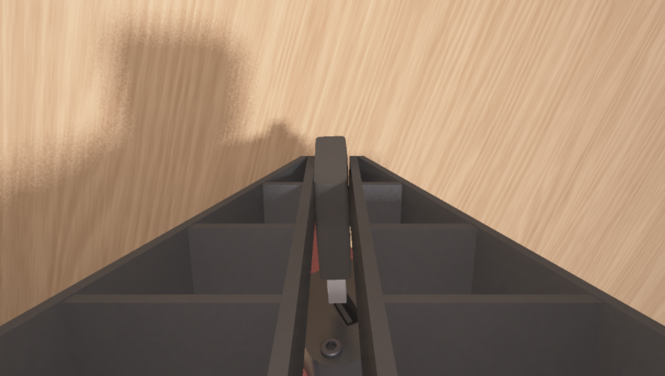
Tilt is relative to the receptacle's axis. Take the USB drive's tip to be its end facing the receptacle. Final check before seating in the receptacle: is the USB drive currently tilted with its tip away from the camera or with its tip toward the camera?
It is tilted with its tip 3.6° away from the camera.

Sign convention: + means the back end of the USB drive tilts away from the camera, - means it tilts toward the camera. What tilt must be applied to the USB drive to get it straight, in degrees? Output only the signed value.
+3.6

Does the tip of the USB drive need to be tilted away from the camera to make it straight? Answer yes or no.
no

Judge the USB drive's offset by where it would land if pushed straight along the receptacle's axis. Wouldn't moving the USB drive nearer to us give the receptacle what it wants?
No

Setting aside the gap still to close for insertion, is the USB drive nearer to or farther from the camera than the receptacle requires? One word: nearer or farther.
nearer

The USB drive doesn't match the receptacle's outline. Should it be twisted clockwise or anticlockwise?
anticlockwise

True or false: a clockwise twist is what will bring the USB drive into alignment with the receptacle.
False

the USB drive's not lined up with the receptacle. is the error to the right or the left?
to the left

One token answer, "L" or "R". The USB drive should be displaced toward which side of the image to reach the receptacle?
R
